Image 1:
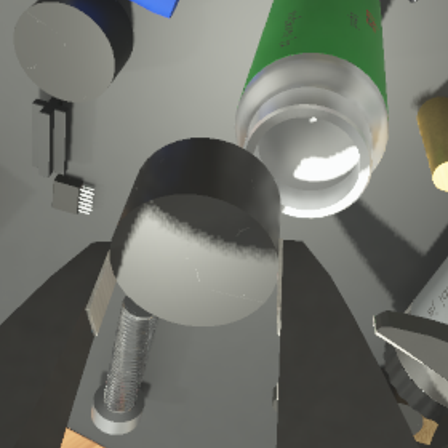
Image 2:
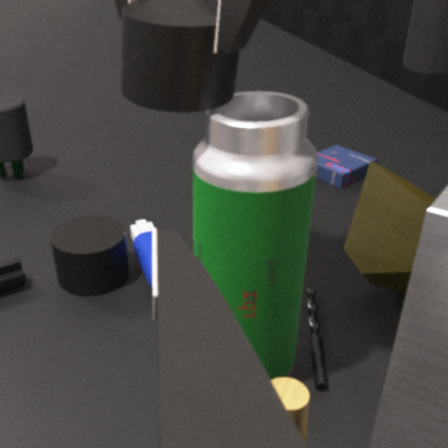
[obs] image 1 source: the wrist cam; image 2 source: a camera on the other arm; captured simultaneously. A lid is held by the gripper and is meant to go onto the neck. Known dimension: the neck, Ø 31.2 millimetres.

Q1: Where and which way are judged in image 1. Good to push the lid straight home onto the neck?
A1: Not yet. Tilt the lid's back end 4 deg to the left and 3 deg further from the camera, pivoting on its leading end. Shift the lid 21.2 mm to the right and 15.8 mm nearer to the camera. Then slide it straight on.

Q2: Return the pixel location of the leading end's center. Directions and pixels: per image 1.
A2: [207, 204]

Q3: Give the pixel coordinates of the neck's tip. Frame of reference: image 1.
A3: [306, 166]

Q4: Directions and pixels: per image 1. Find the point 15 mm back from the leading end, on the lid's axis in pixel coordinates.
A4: [200, 239]

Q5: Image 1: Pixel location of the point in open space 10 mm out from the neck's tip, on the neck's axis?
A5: [303, 189]

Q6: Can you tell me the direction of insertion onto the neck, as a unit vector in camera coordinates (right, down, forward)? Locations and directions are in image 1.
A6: [0.10, -0.65, 0.75]

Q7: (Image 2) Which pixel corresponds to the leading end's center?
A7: [177, 91]

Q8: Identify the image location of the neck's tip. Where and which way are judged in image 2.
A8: [256, 106]

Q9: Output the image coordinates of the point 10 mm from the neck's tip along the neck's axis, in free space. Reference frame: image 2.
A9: [258, 74]

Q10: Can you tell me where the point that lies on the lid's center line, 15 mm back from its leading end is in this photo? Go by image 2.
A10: [180, 44]

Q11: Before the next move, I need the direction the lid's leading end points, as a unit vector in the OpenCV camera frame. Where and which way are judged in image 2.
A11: [-0.01, 0.81, 0.58]

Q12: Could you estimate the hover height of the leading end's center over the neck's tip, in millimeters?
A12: 2.7

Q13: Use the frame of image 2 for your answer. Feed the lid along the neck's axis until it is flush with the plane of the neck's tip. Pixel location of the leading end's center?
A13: [177, 99]

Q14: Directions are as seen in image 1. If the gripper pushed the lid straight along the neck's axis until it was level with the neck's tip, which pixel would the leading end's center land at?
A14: [209, 197]
